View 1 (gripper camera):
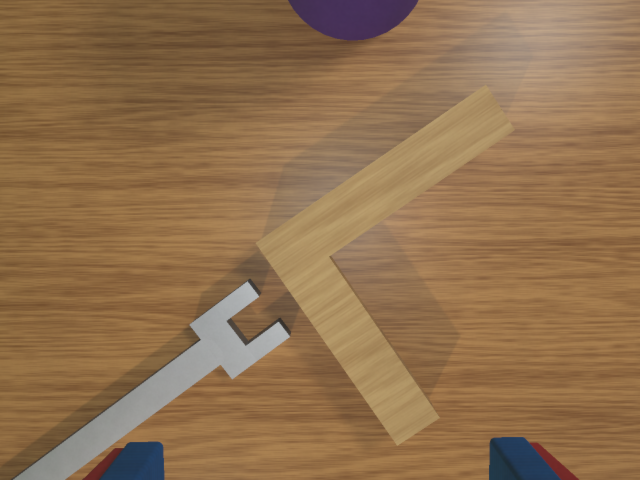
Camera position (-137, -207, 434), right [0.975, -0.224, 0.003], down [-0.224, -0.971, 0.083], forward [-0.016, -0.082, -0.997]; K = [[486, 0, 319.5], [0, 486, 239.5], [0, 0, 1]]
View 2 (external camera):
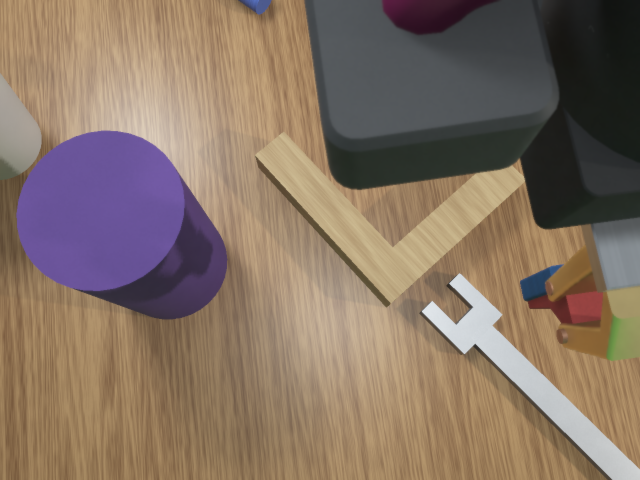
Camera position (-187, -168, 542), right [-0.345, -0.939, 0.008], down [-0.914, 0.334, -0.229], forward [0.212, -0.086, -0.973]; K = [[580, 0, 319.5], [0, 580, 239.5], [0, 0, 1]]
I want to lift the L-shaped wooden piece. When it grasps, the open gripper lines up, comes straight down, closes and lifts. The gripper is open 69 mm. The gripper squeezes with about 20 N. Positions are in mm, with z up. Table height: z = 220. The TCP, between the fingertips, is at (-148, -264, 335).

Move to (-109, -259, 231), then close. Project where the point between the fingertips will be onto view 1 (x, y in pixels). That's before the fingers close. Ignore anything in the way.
(411, 305)

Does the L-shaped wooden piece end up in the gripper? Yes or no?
No
